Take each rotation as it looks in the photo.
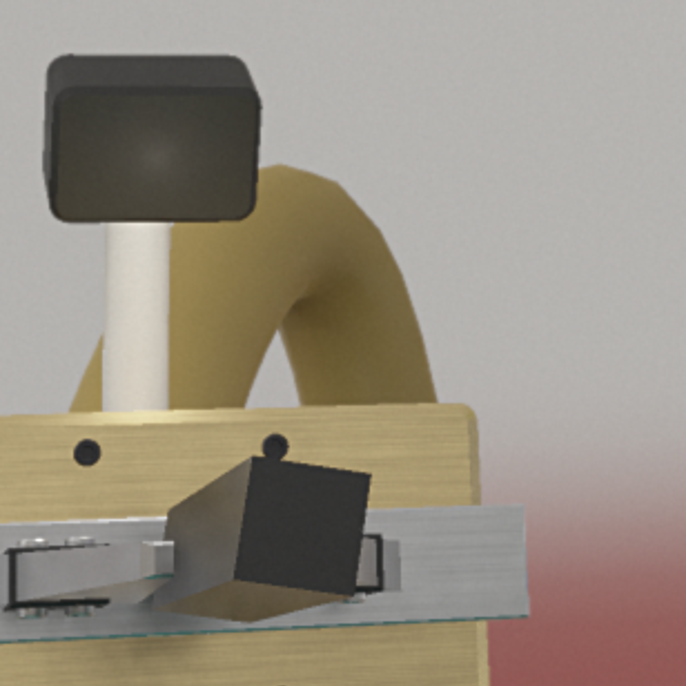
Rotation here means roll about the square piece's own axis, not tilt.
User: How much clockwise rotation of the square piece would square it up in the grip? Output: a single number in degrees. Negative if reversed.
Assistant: -10
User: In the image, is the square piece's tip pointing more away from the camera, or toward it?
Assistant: Toward
